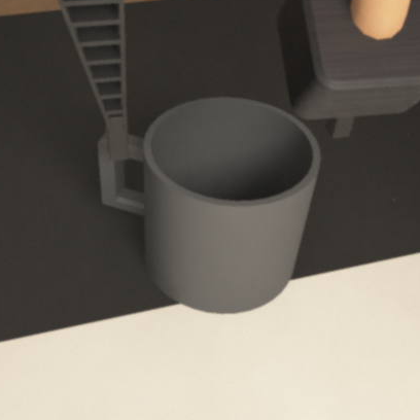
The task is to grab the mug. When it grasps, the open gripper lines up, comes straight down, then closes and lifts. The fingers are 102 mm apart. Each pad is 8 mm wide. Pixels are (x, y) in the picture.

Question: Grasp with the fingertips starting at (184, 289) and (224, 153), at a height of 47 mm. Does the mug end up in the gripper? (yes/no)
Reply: no
